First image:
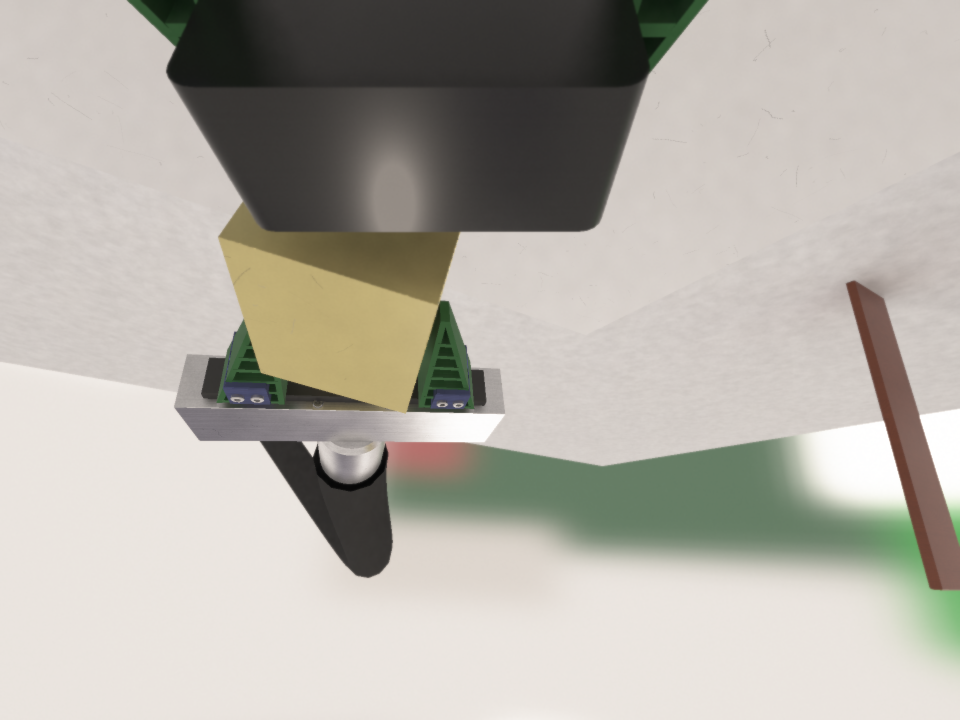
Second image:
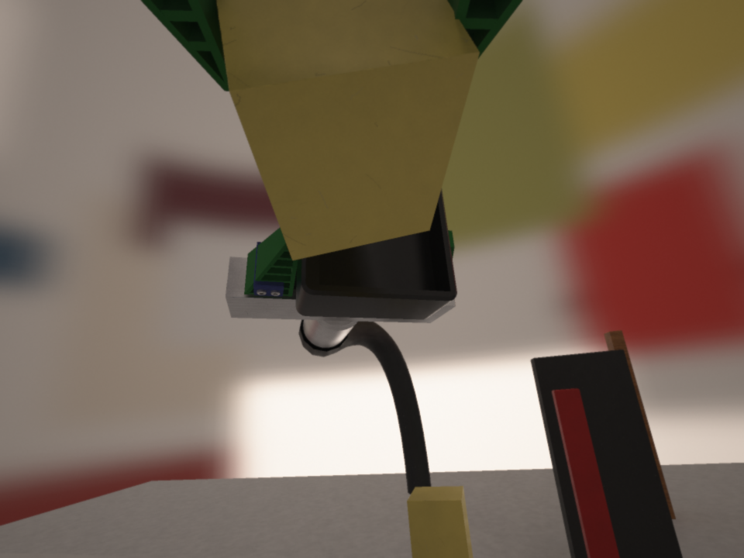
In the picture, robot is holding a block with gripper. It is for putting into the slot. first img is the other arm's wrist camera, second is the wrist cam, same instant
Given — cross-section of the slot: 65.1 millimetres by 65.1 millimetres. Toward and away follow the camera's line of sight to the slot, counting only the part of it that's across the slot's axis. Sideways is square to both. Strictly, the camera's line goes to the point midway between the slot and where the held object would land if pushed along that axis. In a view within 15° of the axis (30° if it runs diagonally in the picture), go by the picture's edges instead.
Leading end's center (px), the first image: (365, 199)
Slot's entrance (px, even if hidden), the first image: (441, 125)
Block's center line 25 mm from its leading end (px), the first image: (362, 257)
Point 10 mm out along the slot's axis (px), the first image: (444, 158)
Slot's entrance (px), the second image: (383, 228)
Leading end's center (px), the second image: (346, 190)
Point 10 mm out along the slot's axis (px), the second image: (390, 217)
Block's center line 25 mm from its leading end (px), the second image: (343, 147)
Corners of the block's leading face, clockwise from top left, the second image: (272, 155), (391, 133), (429, 230), (292, 260)
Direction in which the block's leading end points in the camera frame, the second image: [-0.01, 0.44, 0.90]
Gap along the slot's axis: 21 mm
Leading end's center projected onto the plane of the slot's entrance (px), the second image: (338, 216)
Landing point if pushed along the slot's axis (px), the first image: (347, 136)

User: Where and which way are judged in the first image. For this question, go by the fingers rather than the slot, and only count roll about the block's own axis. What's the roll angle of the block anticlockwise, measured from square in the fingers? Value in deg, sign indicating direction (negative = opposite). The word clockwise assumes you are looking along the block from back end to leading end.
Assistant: 16

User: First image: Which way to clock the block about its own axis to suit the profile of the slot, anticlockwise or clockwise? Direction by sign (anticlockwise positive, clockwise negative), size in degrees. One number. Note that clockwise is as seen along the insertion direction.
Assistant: -12

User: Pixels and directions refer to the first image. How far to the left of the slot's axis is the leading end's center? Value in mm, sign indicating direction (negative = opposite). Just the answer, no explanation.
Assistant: 24

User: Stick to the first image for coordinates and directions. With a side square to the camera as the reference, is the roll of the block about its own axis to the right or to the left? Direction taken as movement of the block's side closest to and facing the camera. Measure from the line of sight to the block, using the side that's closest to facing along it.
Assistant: Left

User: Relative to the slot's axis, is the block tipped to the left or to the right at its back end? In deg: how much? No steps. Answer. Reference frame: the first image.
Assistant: 15° left

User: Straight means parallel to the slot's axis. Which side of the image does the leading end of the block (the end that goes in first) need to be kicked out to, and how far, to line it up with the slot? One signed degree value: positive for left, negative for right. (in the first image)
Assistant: 15°

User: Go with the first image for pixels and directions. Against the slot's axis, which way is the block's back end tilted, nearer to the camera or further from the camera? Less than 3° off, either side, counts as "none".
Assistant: none
